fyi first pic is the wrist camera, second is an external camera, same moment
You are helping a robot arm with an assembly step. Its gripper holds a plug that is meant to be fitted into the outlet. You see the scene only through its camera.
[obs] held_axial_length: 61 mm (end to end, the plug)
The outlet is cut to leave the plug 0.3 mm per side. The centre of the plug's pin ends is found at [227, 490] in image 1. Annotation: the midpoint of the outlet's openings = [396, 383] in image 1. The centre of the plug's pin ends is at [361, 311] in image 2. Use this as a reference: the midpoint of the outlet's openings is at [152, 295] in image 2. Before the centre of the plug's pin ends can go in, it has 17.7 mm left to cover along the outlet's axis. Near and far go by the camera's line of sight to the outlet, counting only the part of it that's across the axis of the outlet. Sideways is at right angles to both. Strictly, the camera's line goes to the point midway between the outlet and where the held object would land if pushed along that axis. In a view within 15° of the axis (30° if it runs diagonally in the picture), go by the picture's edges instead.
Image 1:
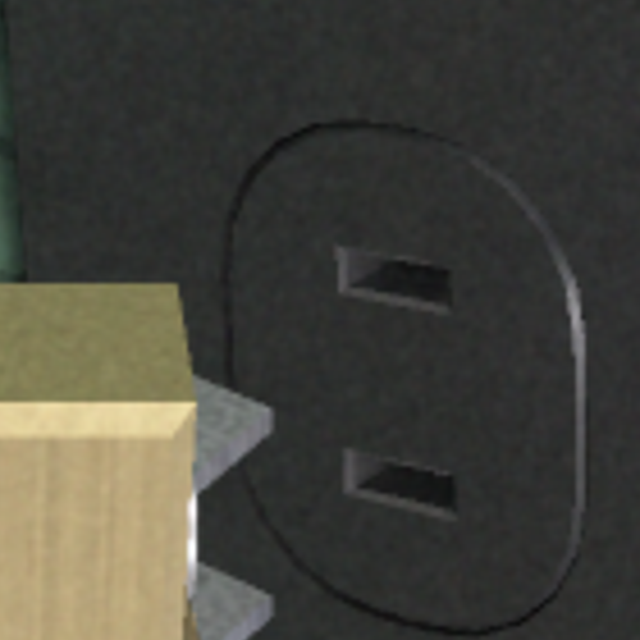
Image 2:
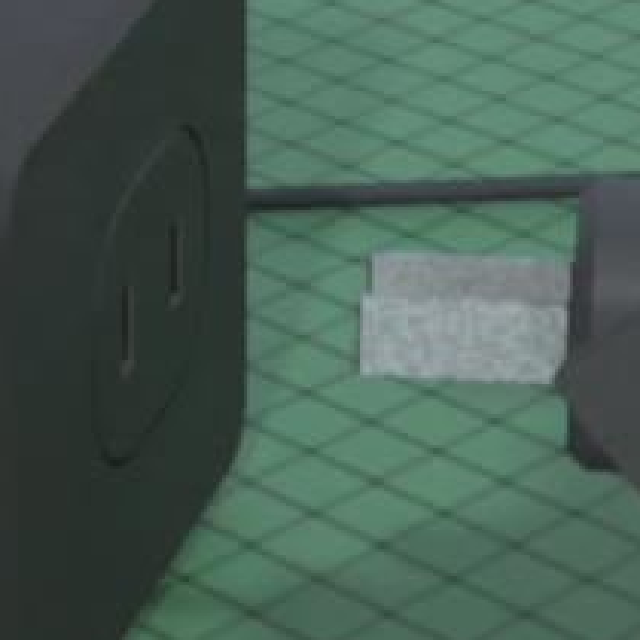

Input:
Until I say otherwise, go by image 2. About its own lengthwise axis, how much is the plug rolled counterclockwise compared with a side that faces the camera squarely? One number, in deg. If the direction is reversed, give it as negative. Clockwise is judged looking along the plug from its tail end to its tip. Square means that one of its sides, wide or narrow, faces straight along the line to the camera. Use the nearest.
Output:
+16
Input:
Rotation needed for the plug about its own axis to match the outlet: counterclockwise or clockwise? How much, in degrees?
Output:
counterclockwise, 11 deg
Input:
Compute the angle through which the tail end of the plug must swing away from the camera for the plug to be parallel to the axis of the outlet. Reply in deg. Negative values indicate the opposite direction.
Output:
-10
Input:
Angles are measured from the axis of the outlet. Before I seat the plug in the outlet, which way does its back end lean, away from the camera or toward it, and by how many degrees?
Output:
Away from the camera, by 10 degrees.
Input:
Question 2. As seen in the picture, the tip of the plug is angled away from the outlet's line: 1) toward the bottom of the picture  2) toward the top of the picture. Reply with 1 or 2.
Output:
1
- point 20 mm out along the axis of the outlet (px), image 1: [184, 500]
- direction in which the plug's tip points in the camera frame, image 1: [0.65, -0.49, 0.58]
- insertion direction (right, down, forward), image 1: [0.68, -0.32, 0.66]
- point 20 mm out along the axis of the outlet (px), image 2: [389, 326]
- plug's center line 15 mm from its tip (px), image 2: [551, 320]
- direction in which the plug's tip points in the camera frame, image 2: [-0.97, -0.05, 0.22]
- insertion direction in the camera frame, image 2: [-0.91, -0.13, 0.38]
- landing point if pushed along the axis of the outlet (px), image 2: [152, 283]
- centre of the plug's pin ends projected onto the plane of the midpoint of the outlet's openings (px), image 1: [412, 387]
